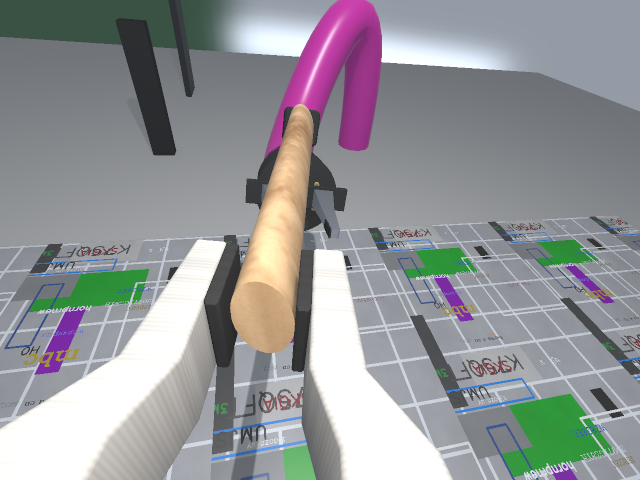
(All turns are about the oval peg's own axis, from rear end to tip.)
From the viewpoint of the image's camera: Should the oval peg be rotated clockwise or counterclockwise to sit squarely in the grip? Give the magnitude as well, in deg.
Clockwise, 7 degrees
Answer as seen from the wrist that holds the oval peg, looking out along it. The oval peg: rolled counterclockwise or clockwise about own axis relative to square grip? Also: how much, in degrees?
Counterclockwise, 7 degrees
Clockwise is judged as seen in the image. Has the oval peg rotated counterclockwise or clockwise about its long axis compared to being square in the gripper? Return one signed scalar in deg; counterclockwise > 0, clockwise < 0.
7
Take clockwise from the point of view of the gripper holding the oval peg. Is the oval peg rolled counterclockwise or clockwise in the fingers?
Counterclockwise
